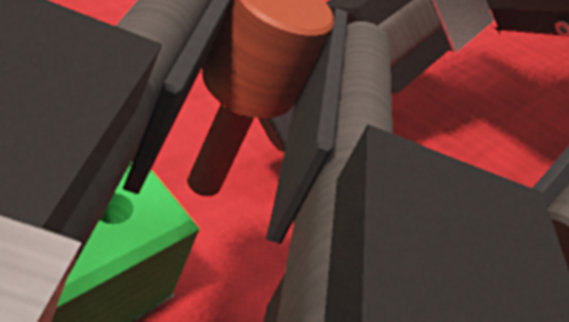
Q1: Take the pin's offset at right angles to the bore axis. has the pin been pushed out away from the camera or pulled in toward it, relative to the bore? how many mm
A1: pulled in toward the camera, 6.5 mm
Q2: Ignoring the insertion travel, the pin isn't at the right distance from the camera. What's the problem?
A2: It's too close to the camera.
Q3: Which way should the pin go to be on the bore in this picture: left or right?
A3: left
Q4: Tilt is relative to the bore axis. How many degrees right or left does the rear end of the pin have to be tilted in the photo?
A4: 2° left.
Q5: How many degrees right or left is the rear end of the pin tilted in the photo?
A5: 2° right.
